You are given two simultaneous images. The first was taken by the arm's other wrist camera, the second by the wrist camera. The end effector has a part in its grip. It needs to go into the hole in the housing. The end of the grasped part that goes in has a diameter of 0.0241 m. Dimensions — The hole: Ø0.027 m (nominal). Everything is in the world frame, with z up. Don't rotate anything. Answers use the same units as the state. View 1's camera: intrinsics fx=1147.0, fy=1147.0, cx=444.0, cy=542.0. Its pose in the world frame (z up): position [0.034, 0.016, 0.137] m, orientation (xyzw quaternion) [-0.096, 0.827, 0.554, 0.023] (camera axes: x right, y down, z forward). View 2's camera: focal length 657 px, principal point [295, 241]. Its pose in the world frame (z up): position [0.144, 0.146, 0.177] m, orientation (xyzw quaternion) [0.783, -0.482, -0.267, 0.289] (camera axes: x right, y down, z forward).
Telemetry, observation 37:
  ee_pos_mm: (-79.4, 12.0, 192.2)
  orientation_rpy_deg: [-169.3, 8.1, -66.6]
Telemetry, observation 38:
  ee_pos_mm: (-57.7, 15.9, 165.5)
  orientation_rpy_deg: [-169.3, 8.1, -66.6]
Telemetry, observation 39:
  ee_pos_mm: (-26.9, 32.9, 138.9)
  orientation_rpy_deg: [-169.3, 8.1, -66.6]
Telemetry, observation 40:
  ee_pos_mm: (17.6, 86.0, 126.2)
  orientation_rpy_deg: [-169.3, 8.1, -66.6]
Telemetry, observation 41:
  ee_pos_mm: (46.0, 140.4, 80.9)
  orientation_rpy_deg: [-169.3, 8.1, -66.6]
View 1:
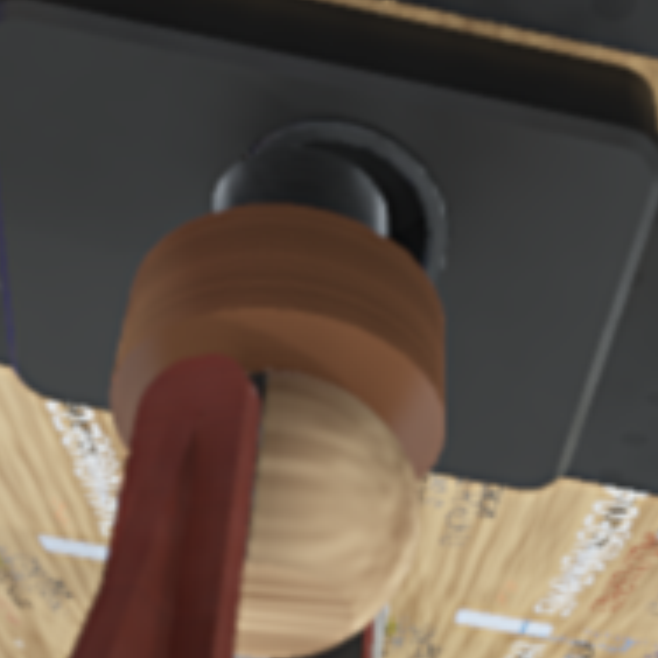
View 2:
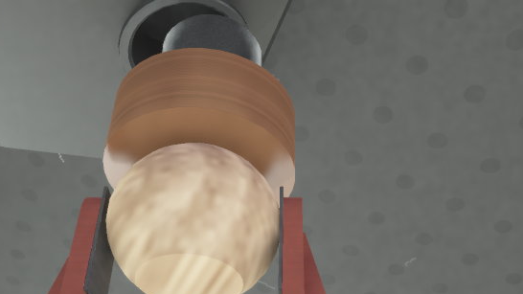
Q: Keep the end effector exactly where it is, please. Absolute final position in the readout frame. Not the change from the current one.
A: (46.0, 140.4, 80.9)

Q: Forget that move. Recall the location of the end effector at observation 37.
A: (-79.4, 12.0, 192.2)

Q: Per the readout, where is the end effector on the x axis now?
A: 46.0
